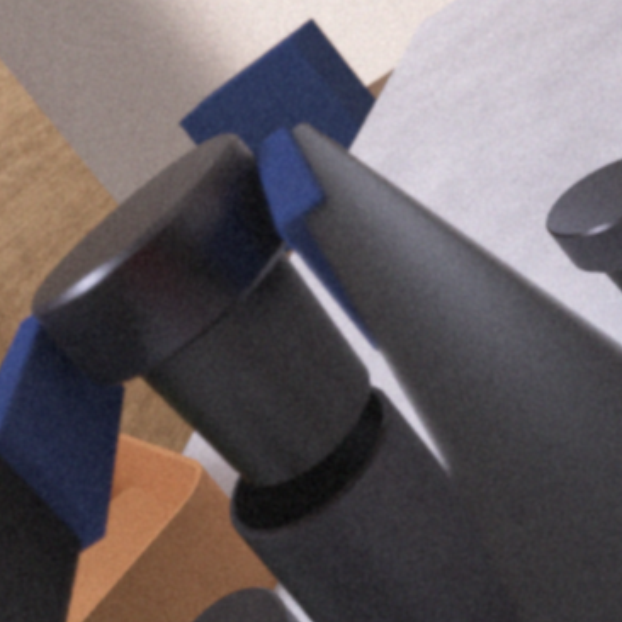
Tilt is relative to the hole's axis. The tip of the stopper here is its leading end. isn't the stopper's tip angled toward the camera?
no
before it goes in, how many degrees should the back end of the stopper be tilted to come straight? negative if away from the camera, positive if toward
-2°
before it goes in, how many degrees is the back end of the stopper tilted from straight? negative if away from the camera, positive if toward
+2°
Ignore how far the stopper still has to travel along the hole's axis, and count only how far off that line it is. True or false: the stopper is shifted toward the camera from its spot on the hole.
True
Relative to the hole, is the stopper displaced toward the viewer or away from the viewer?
Toward the viewer
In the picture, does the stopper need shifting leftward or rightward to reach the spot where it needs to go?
It needs shifting leftward.
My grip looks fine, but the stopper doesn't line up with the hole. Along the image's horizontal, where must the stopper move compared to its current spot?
To the left of it.
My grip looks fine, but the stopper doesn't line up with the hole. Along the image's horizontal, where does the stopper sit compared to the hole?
To the right of it.
